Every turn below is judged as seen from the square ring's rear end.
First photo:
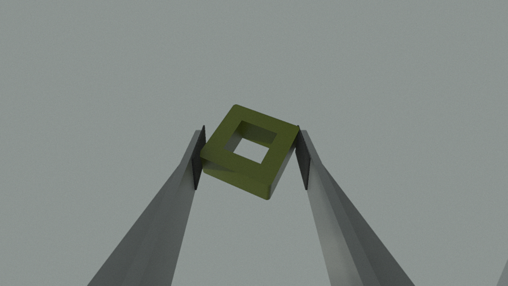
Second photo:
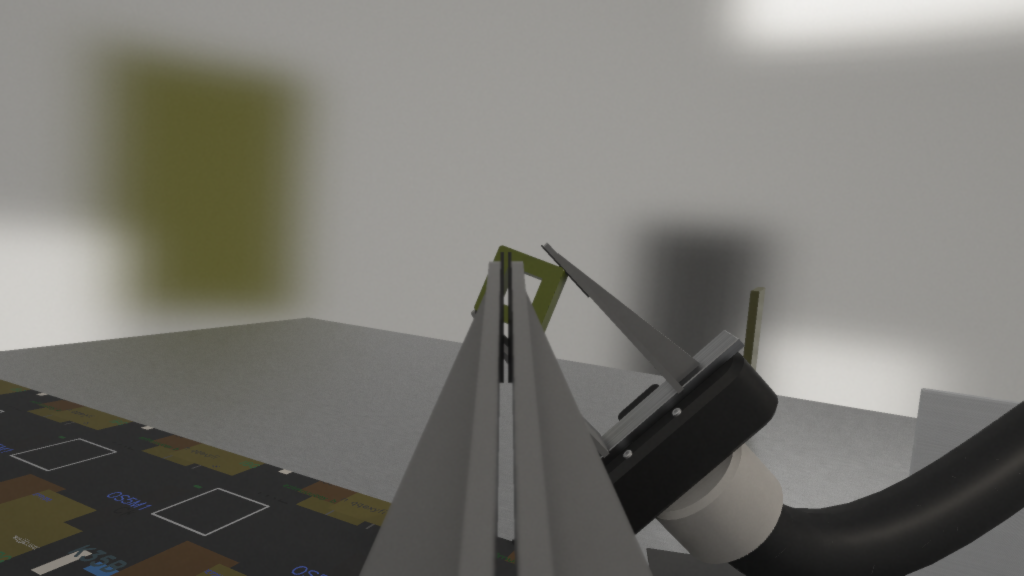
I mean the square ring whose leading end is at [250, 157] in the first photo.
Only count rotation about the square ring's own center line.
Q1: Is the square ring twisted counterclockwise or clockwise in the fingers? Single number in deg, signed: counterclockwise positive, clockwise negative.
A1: -26

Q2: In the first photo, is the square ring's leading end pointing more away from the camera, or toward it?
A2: away

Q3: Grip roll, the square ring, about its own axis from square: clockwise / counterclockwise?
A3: clockwise
